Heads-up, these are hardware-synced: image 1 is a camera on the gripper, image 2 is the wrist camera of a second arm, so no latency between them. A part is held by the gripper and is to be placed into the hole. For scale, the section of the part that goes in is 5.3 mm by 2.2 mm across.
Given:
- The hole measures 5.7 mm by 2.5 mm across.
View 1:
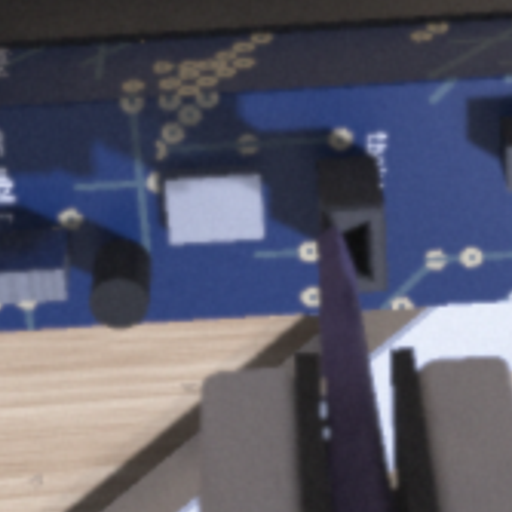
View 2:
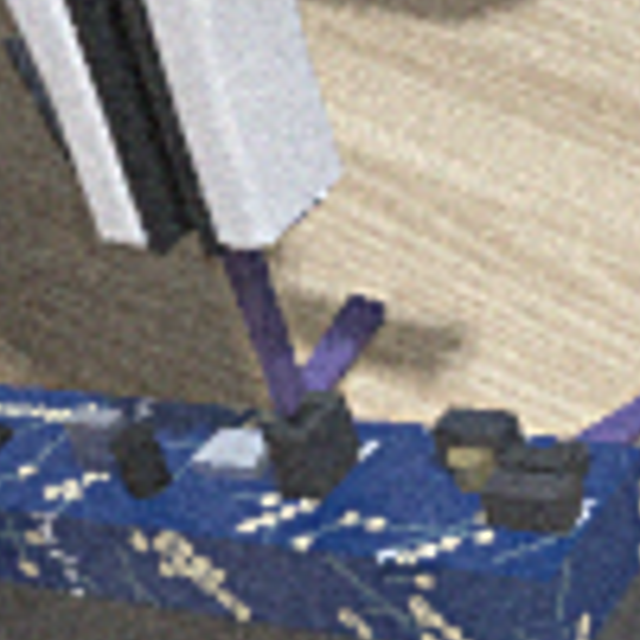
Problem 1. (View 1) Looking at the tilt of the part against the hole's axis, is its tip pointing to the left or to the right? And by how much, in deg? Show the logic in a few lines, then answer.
Tip at (333, 250)
30 mm back along its center line: (361, 482)
If it were straight, that would be at (355, 479)
The difference has a component of 6.3 px to the right
At about 14.28 px/mm, that's 6.3 / 14.28 = 0.4 mm
Its rear end leans asin(0.4 / 30) = 1° that way, so its tip points to the left
Answer: Left, 1 degree

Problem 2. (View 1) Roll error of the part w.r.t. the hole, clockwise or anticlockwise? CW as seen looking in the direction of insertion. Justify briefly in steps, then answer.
Across its tip, its midline runs from (321, 254) to (346, 246)
Matched to the hole, that would run from (320, 251) to (346, 249)
So it's rolled about 15° anticlockwise
Answer: Anticlockwise

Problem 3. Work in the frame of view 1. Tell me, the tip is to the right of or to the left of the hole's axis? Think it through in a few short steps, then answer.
Tip at (333, 250), hole at (354, 251)
Gap along the axis ≈ 0.5 mm
Pushed straight in, it lands at (333, 247)
Its miss has a component of 20.9 px to the left
Scale that way ≈ 11.72 px/mm
Offset = 20.9 / 11.72 = 1.8 mm
Answer: Left
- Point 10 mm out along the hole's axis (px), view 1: (362, 318)
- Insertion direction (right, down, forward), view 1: [-0.02, -0.42, 0.91]
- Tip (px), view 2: (290, 403)
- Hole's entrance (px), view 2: (302, 411)
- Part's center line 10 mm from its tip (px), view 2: (265, 325)
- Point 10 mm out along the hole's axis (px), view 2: (276, 332)
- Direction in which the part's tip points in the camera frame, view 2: [0.23, 0.80, 0.56]
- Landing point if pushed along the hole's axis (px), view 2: (291, 406)
